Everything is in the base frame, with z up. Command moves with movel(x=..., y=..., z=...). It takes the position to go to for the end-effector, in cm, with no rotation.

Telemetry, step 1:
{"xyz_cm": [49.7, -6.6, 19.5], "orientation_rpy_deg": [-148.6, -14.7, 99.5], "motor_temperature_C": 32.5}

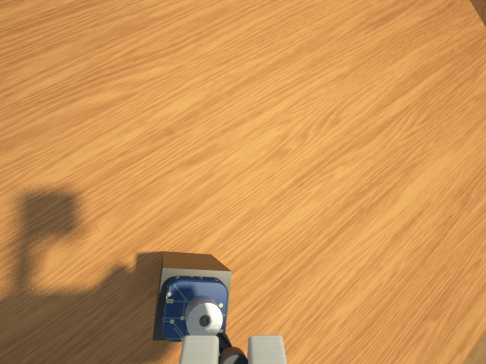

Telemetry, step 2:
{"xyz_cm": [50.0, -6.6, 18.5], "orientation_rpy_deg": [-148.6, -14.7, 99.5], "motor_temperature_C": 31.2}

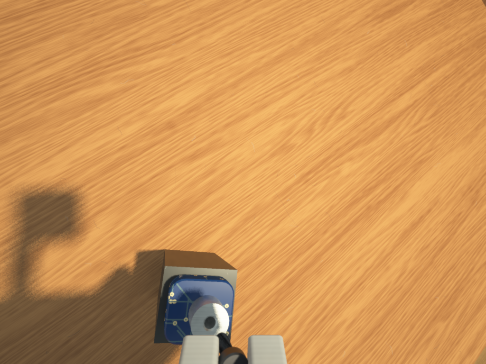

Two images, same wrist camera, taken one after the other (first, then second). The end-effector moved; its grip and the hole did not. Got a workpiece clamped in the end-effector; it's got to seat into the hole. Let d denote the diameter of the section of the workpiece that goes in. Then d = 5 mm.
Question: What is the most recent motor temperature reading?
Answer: 31.2 C
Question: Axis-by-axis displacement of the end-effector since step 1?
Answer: [0.3, 0.0, -1.0]
